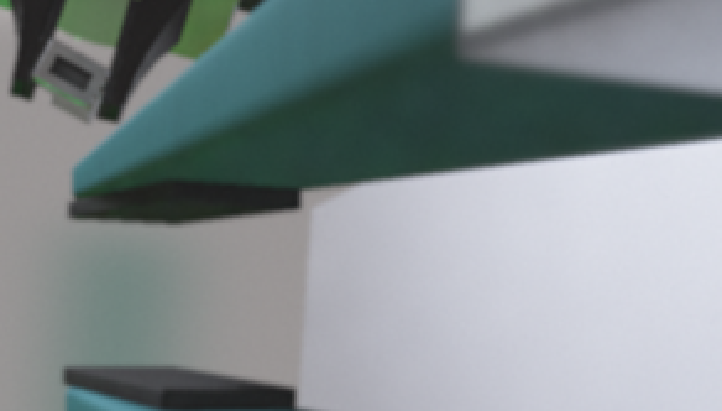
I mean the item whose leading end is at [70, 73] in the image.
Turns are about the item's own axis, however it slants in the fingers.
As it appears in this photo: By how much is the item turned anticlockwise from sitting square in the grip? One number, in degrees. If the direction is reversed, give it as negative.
-14
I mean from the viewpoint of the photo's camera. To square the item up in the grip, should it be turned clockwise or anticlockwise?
anticlockwise
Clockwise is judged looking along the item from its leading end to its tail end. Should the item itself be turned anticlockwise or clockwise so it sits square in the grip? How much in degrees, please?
14° anticlockwise
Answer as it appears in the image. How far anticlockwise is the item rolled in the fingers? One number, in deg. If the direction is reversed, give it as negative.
-14
